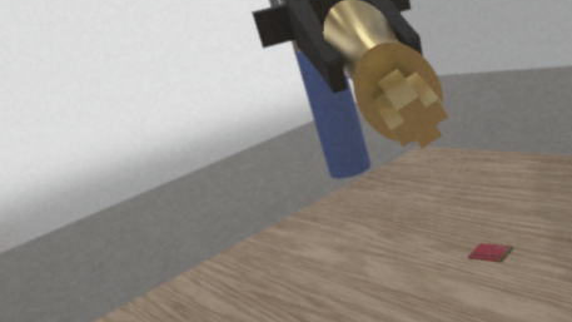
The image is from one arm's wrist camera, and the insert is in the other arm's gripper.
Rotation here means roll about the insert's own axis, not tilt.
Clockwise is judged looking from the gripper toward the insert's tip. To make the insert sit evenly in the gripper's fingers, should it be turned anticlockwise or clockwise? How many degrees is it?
20 degrees anticlockwise
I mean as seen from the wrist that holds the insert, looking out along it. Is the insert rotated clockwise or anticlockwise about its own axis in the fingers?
clockwise
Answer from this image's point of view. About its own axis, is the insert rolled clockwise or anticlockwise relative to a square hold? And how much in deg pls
20 degrees anticlockwise
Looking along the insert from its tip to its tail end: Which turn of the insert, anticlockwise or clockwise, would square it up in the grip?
clockwise
